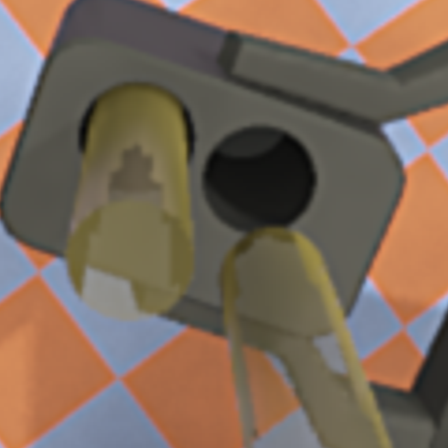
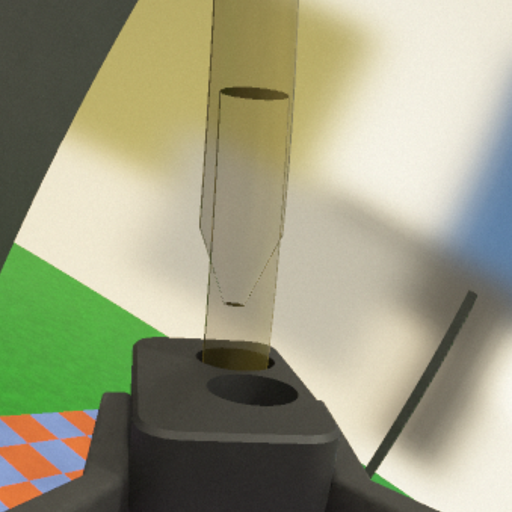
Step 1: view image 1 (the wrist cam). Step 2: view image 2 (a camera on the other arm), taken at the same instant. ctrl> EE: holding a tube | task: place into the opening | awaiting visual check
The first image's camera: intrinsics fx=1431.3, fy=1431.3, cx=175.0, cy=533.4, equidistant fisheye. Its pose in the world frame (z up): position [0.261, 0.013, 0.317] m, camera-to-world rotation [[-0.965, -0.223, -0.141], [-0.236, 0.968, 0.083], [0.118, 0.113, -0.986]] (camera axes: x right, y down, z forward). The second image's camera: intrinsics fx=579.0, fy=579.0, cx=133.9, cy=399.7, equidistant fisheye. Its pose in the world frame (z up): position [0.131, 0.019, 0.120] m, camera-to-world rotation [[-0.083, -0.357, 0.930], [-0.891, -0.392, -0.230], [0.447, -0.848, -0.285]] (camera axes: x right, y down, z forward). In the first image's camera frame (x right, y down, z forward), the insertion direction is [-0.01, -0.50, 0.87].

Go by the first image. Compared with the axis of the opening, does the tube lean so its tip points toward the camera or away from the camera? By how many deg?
0°
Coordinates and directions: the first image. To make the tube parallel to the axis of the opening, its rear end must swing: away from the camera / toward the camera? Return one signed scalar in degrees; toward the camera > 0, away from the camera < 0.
0
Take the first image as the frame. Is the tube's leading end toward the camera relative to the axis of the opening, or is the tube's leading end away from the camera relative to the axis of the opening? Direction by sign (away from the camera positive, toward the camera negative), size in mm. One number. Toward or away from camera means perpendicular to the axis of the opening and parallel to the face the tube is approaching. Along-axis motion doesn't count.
5.4
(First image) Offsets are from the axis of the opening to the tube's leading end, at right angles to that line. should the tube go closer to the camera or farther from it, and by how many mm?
closer to the camera, 5.4 mm
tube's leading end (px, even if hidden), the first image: (264, 248)
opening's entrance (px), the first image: (259, 180)
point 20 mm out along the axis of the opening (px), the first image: (268, 219)
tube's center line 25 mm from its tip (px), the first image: (280, 309)
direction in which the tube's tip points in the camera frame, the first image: [-0.02, -0.49, 0.87]
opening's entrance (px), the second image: (252, 388)
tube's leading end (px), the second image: (234, 304)
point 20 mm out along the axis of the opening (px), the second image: (263, 283)
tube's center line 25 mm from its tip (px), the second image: (246, 162)
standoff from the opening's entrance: 16.2 mm
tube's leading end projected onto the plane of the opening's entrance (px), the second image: (226, 390)
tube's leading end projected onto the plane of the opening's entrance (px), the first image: (257, 215)
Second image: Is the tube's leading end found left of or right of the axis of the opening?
left
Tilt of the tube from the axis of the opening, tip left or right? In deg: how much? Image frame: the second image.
1° left
